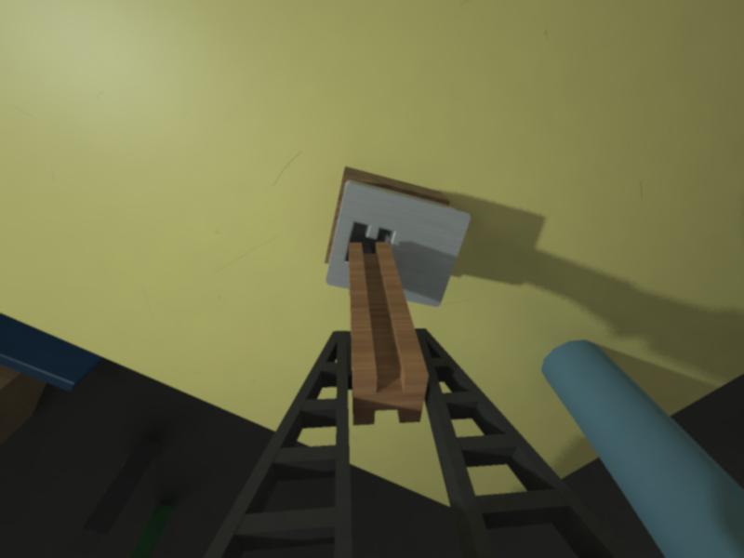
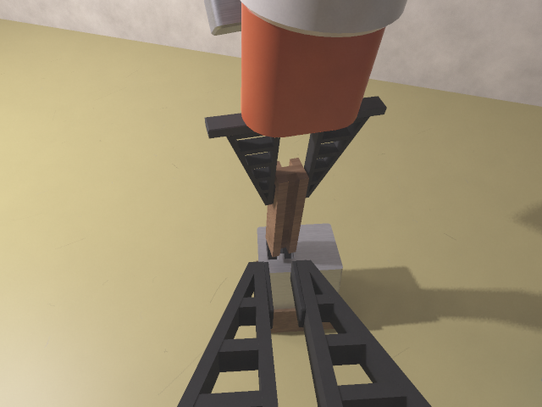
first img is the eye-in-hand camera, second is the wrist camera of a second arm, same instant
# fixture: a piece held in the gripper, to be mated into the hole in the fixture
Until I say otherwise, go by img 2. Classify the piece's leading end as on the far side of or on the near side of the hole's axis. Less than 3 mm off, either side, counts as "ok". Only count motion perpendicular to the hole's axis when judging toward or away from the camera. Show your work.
Img 2: tip at (280, 244), hole at (280, 248)
Img 1: tip at (368, 260), hole at (369, 246)
Let g be the gap along the axis, d the offset away from img 2's camera, and s the offset to the right in img 2
s ≈ 0.3 mm
In img 2 it looks 3.7 mm out along the axis: 0.7 g + 0.71 d = 3.7
In img 1 it looks 6.7 mm out along the axis: 0.25 g - 0.8 d + 0.55 s = 6.7
Solving: g = 10.3 mm, d = -4.9 mm
=> near side

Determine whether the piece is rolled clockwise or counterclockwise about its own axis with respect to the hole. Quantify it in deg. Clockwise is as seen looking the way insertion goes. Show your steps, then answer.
Across its tip, its midline runs from (268, 247) to (291, 242)
Matched to the hole, that would run from (268, 244) to (292, 244)
So it's rolled about 13° counterclockwise
=> 13° counterclockwise

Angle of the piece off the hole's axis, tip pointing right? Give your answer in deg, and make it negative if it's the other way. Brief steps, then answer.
Tip at (280, 244)
50 mm back along its center line: (284, 206)
If it were straight, that would be at (280, 198)
The difference has a component of 4.3 px right
At about 1.31 px/mm, that's 4.3 / 1.31 = 3.3 mm
Its tail end leans asin(3.3 / 50) = 4° that way, so its tip points left
=> -4

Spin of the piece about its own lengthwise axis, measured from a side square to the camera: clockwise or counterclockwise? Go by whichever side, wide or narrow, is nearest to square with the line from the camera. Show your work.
Across its tip, its midline runs from (268, 247) to (291, 242)
Square to the camera, that would run from (268, 243) to (292, 246)
So it's rolled about 23° counterclockwise
=> counterclockwise

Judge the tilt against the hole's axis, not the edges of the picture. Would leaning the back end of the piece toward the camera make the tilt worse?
Yes

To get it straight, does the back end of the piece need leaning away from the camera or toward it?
Away from the camera

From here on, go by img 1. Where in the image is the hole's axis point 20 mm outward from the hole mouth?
(372, 256)

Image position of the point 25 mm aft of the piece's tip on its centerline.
(372, 285)

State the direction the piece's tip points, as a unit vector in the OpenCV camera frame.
[-0.08, -0.52, 0.85]

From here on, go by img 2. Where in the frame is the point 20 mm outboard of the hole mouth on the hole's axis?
(280, 232)

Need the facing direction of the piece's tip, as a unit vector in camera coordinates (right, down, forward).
[-0.05, 0.65, 0.75]

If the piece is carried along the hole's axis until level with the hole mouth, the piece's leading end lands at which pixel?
(280, 253)

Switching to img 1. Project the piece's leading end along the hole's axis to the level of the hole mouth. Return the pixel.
(367, 255)

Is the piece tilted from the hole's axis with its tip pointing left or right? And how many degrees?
0°
